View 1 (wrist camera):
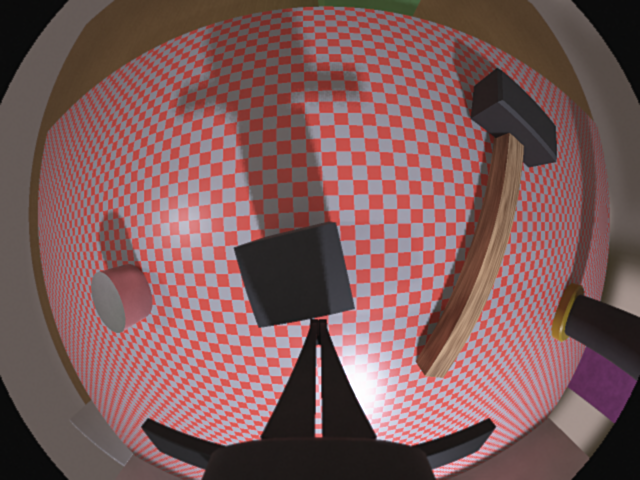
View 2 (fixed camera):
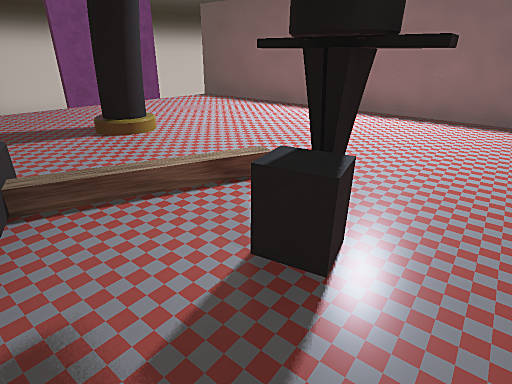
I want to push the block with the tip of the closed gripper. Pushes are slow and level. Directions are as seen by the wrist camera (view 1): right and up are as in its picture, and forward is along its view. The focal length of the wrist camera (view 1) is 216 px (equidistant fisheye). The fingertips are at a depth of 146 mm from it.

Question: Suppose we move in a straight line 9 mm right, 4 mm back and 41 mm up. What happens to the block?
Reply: It slides, and turns counterclockwise by about 30° (seen from above).
